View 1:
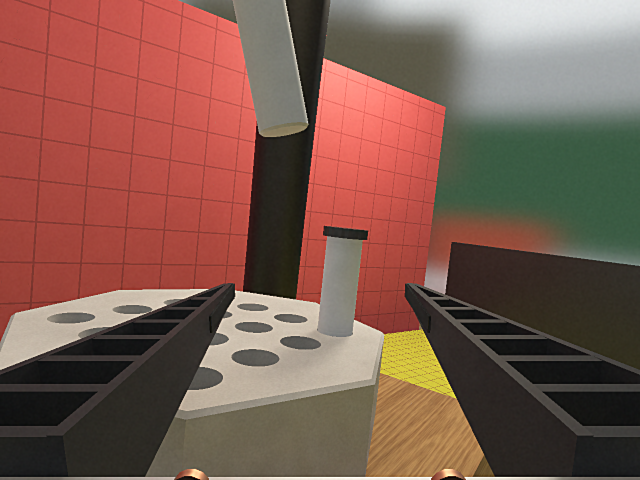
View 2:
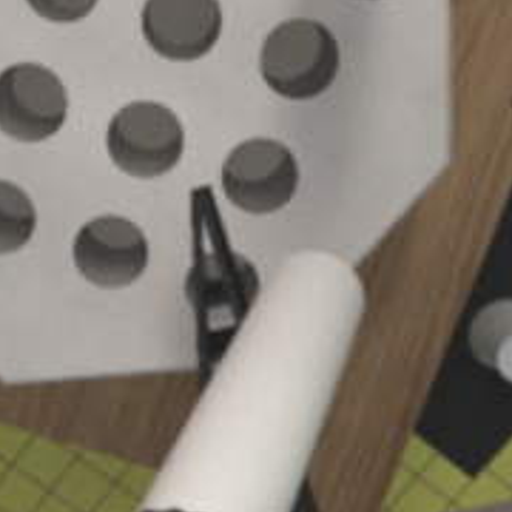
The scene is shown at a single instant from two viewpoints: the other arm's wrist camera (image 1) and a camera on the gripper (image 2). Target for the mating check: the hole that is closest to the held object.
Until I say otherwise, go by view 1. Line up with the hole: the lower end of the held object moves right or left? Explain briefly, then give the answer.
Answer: Leading end at x=284, y=131, hole at x=255, y=357
Gap along the axis ≈ 91.3 mm
Pushed straight in, it lands at x=261, y=364
Its miss has a component of 6.6 px right
Scale that way ≈ 2.5 px/mm
Offset = 6.6 / 2.5 = 2.6 mm
Answer: Left

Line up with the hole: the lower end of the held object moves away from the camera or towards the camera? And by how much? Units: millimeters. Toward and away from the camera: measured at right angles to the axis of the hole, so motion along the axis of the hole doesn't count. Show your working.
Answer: Leading end at x=284, y=131, hole at x=255, y=357
Gap along the axis ≈ 91.3 mm
Pushed straight in, it lands at x=261, y=364
Its miss has a component of 7.0 px towards the camera
Scale that way ≈ 0.92 px/mm
Offset = 7.0 / 0.92 = 7.6 mm
Answer: Away, 7.6 mm

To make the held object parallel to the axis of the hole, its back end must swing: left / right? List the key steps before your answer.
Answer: Leading end at x=284, y=131
30 mm back along its center line: x=268, y=51
If it were straight, that would be at x=292, y=51
The difference has a component of 23.3 px left
At about 2.69 px/mm, that's 23.3 / 2.69 = 8.7 mm
Its back end leans asin(8.7 / 30) = 17° that way, so its leading end points right
Answer: Right

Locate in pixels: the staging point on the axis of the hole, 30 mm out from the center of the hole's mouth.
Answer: x=262, y=285

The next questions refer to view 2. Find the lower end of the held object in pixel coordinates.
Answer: x=314, y=296

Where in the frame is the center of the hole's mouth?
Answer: x=259, y=176

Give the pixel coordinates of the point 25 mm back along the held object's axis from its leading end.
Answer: x=289, y=351

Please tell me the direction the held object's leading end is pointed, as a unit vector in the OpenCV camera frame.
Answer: [0.26, -0.44, 0.86]

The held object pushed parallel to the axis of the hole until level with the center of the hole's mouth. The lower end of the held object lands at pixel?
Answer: x=280, y=199

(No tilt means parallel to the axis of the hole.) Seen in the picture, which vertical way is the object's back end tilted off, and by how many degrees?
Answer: Down, 7°

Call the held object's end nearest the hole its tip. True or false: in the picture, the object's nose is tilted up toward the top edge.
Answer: True
